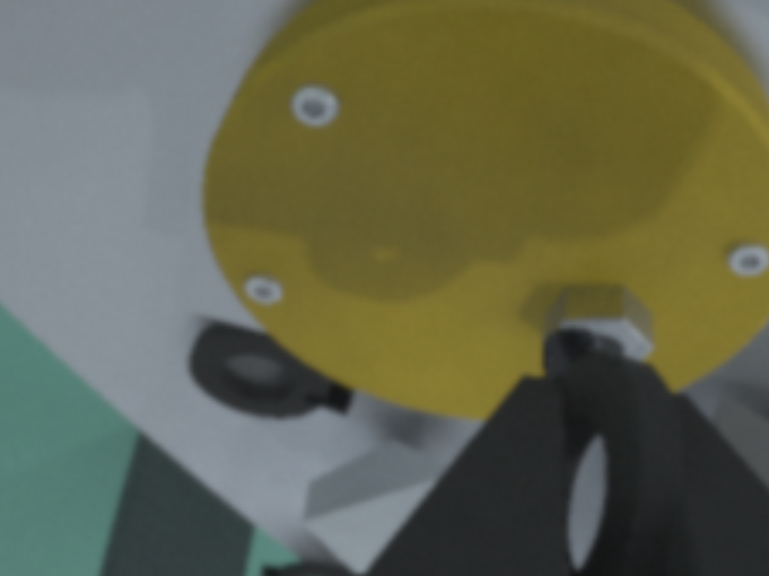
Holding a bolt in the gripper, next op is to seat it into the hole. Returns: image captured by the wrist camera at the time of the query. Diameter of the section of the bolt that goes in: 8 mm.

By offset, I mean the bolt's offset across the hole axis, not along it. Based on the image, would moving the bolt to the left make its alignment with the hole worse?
Yes
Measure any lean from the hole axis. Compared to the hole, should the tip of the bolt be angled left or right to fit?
Right.
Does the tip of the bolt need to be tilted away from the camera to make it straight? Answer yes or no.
no
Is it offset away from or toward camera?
Toward
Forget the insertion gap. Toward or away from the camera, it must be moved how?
Away from the camera
